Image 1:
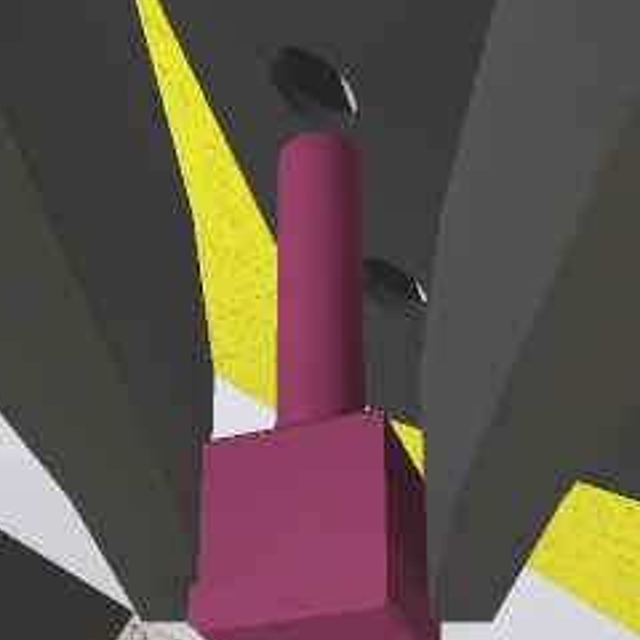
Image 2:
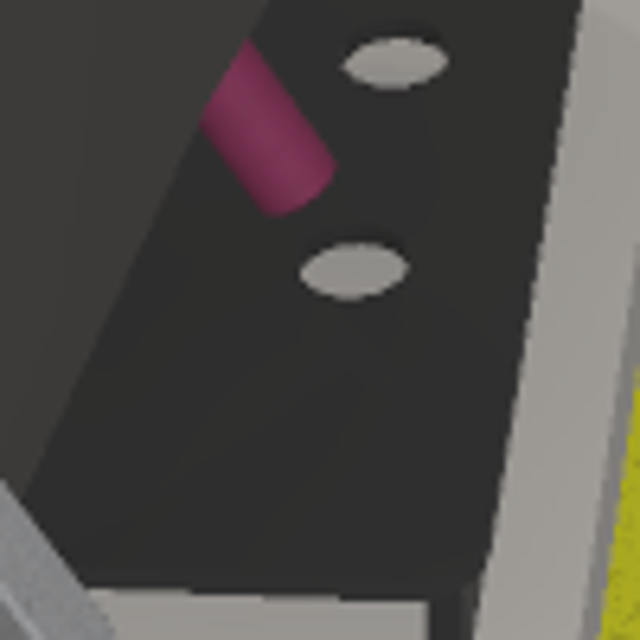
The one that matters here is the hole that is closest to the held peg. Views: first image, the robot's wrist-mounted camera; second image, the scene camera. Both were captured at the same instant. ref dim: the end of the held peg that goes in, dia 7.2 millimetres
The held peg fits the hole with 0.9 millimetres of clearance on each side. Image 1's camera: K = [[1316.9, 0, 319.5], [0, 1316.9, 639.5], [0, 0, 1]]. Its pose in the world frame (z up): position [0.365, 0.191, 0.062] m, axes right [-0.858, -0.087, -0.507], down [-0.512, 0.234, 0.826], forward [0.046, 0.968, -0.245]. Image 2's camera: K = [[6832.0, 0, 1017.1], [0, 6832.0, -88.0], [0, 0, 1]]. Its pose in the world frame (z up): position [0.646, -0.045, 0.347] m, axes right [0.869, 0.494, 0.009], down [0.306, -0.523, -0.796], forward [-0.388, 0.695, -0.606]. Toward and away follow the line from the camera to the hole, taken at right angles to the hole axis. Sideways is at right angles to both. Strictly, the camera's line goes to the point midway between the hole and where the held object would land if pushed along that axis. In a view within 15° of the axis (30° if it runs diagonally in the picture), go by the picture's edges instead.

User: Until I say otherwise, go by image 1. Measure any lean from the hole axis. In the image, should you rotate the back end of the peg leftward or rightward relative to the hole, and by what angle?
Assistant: Leftward, 26°

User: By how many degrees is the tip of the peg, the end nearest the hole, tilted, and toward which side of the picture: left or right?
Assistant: 26° to the left

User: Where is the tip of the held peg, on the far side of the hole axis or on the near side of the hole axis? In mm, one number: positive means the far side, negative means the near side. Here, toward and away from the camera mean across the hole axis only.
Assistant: -1.8

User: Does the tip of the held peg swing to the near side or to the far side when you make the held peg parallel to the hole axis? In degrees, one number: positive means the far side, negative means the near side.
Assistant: -17
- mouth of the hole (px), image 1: (312, 89)
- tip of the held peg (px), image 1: (320, 158)
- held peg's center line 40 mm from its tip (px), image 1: (320, 574)
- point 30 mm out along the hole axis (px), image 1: (130, 348)
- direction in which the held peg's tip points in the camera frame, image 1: [0.00, -0.93, 0.37]
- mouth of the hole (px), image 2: (353, 260)
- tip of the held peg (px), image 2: (300, 189)
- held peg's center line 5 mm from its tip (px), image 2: (266, 142)
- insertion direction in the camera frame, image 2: [-0.01, 0.80, 0.61]
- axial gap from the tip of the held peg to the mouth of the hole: 6.0 mm
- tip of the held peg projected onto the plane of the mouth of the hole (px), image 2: (304, 246)
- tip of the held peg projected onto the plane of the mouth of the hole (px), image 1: (354, 108)

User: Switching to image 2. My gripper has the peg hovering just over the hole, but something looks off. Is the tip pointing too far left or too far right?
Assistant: Too far right.

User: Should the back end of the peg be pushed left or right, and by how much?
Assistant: Right, 29°
